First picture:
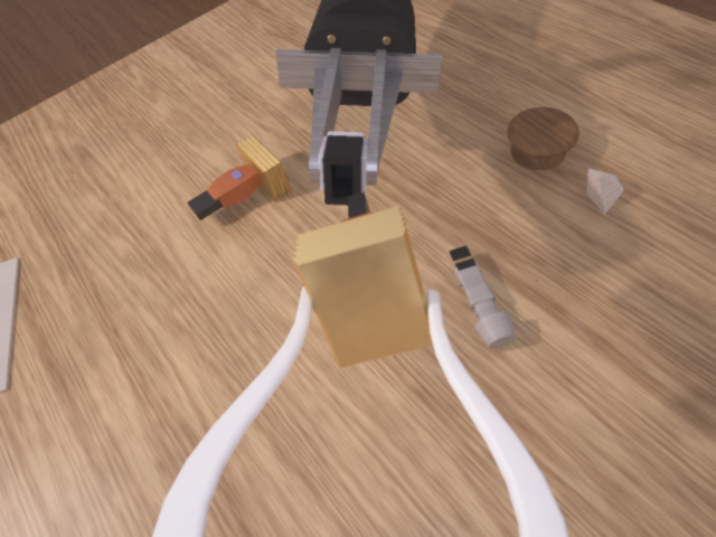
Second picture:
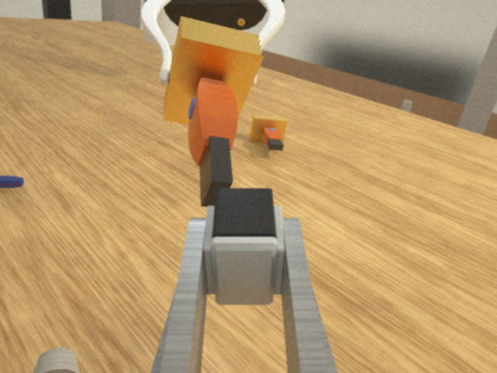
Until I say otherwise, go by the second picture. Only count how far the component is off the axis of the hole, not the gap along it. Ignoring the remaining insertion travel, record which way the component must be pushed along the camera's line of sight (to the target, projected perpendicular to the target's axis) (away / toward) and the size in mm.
Toward, 4 mm
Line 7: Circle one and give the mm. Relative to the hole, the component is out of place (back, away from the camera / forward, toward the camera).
Back, away from the camera, 4 mm
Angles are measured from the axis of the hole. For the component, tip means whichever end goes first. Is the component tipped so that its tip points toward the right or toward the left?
Its tip points toward the right.
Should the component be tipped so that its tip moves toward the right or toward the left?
Its tip should move toward the left.
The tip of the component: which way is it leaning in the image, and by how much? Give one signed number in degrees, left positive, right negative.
-6°
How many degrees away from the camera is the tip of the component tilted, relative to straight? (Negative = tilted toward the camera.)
15°
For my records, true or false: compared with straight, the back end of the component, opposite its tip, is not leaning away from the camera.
True
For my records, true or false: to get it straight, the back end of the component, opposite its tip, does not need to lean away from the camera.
False
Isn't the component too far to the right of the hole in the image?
No
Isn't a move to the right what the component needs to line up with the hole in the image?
Yes
